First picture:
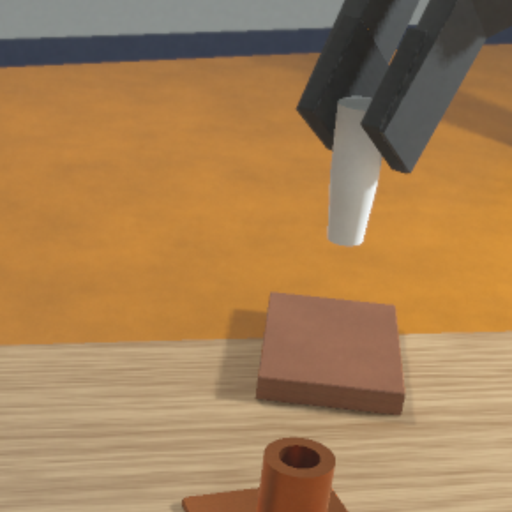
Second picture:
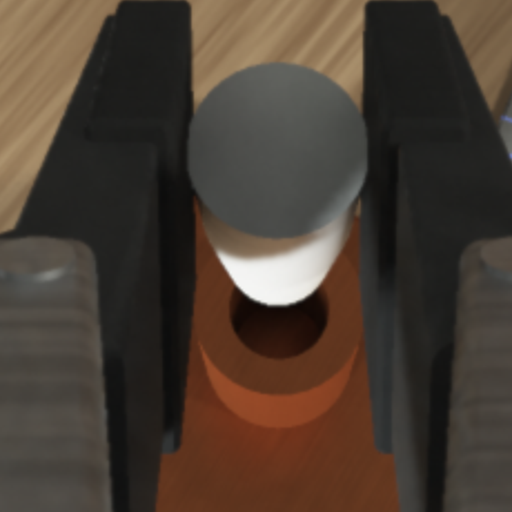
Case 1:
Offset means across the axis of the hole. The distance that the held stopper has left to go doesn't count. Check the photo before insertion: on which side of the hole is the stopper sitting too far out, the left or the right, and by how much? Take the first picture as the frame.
The right, 3.6 mm
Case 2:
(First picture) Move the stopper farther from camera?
No
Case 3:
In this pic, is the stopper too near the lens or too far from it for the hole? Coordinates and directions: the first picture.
Too far
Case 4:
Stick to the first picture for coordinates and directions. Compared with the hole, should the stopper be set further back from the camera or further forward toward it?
Further forward
